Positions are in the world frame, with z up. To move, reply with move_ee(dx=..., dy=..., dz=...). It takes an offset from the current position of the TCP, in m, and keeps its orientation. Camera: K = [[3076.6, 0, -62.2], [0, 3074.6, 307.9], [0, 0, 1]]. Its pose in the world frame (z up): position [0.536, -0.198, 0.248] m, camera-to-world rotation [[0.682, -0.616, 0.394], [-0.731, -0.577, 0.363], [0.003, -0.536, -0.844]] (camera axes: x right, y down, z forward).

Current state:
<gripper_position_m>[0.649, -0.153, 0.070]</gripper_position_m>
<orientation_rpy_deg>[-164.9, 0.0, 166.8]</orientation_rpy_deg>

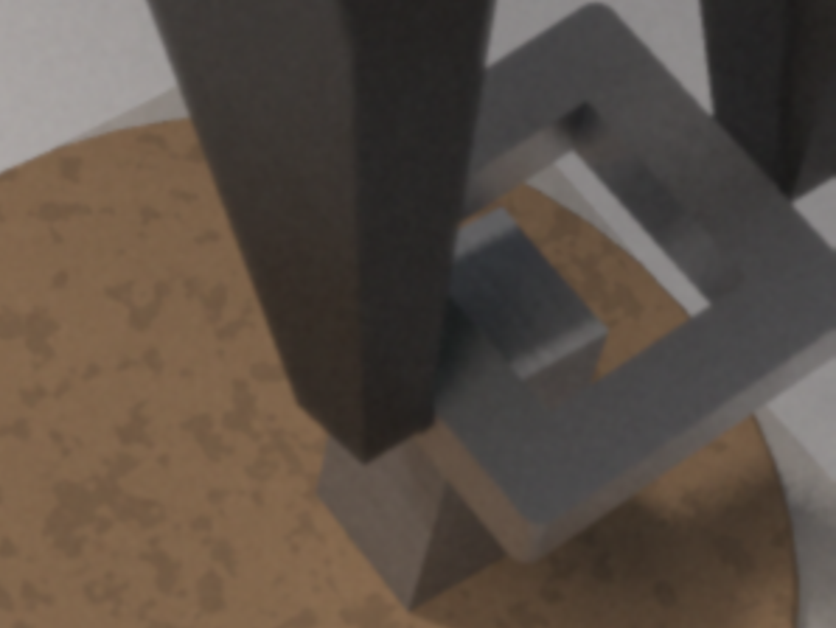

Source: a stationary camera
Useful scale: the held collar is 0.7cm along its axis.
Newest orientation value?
[-164.9, 0.0, 166.8]
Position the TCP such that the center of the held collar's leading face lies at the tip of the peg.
move_ee(dx=0.001, dy=0.005, dz=-0.008)
